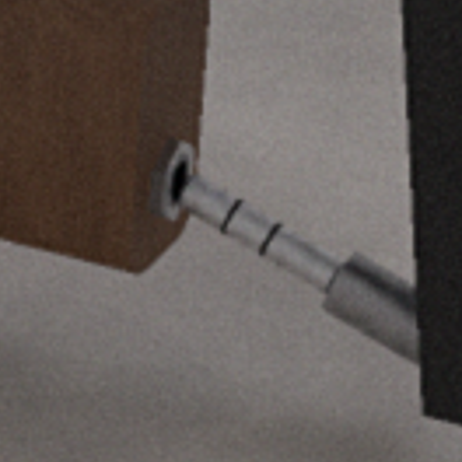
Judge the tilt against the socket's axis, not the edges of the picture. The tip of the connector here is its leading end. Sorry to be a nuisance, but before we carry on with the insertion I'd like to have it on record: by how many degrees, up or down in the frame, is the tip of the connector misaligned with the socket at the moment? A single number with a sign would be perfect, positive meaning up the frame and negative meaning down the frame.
+17°

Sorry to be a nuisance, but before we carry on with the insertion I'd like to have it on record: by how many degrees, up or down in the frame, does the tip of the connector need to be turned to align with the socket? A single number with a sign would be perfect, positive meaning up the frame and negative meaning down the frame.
-17°

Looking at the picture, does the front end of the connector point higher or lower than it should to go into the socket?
higher

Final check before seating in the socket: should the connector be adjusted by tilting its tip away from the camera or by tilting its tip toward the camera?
It should be adjusted by tilting its tip 9° away from the camera.

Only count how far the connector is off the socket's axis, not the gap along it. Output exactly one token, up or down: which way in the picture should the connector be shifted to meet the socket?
up

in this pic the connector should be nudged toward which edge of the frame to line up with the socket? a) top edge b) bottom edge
a

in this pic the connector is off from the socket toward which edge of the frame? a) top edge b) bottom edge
b
